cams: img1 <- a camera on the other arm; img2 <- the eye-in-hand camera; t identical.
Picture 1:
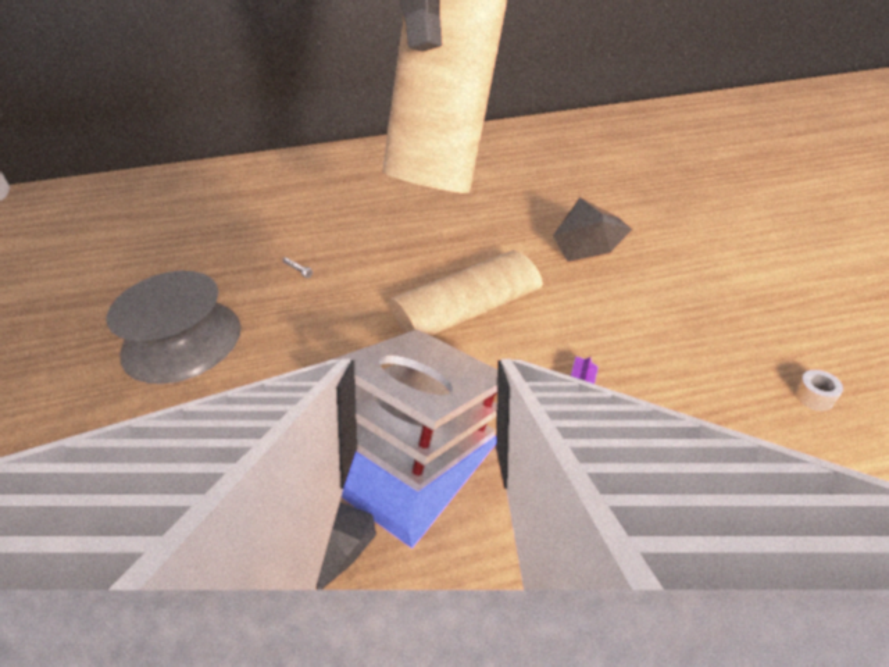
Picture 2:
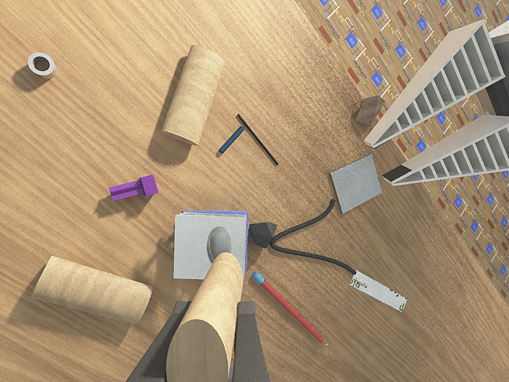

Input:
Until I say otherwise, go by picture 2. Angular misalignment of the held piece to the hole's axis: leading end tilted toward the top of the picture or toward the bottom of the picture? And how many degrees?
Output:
Up, 3°
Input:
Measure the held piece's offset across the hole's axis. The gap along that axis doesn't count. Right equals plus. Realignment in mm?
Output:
-14.7 mm
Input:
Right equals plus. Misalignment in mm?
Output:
14.7 mm
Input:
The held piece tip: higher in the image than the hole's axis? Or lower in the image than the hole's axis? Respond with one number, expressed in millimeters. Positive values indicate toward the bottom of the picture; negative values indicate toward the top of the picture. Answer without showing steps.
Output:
5.5
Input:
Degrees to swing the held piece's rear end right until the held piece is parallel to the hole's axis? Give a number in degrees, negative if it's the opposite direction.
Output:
1
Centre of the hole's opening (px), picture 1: [415, 374]
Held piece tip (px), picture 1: [424, 181]
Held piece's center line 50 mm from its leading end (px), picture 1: [449, 30]
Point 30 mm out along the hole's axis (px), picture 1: [429, 311]
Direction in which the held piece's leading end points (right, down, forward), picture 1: [-0.18, 0.92, 0.34]
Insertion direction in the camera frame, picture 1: [-0.21, 0.90, 0.37]
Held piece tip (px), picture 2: [226, 281]
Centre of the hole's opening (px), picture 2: [218, 247]
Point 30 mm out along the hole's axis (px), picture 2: [214, 254]
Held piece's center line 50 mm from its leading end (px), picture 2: [213, 318]
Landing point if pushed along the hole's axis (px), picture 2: [235, 253]
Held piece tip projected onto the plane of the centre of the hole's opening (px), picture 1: [384, 379]
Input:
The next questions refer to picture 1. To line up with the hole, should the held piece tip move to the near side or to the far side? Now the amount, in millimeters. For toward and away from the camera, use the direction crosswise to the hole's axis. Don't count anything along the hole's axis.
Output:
Far side, 9.7 mm
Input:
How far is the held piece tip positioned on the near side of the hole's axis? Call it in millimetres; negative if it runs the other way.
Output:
9.7
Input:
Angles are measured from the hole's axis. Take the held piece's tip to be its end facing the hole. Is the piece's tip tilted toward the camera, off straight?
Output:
Yes.
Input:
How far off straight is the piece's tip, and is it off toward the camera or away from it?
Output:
2°, toward the camera
